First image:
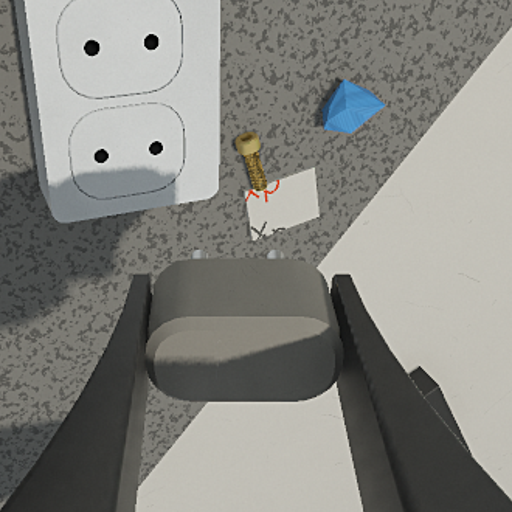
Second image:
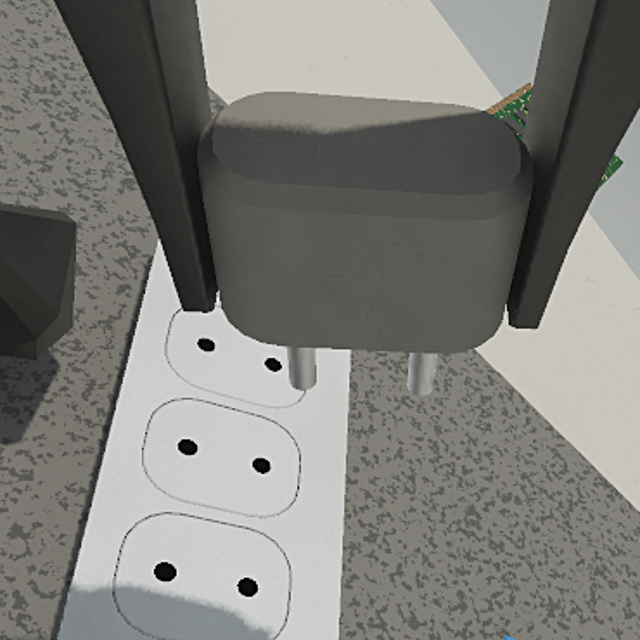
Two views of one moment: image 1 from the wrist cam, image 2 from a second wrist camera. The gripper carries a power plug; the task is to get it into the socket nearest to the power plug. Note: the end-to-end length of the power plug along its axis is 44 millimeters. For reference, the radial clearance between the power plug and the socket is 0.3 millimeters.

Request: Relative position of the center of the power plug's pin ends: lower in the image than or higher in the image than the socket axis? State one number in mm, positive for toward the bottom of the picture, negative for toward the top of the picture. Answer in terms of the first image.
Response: -0.4
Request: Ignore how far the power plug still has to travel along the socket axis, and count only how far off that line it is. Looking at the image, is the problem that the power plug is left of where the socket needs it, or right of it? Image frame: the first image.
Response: It's right of it.
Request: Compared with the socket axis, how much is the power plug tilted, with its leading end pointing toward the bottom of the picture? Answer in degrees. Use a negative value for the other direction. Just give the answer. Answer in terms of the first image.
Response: 0
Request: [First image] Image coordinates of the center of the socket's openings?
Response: (128, 152)
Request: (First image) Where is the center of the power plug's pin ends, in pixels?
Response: (237, 256)
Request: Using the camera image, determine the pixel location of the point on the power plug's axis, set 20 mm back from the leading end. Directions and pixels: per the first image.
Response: (240, 300)
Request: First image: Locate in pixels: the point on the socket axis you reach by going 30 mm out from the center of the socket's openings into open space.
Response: (156, 187)
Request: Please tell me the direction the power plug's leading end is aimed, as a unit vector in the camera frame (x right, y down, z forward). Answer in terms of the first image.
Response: [0.01, -0.54, 0.84]
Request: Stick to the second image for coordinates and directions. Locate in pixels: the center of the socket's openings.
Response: (207, 579)
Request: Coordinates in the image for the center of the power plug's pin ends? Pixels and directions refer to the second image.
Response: (361, 384)
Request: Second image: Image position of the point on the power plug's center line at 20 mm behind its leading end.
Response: (364, 292)
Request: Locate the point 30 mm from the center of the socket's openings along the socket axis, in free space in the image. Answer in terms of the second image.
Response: (243, 517)
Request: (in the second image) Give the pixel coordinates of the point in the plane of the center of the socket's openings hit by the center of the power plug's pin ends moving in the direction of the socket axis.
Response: (235, 583)
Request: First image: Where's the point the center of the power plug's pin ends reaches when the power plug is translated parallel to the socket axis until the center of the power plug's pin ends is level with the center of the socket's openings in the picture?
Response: (147, 148)
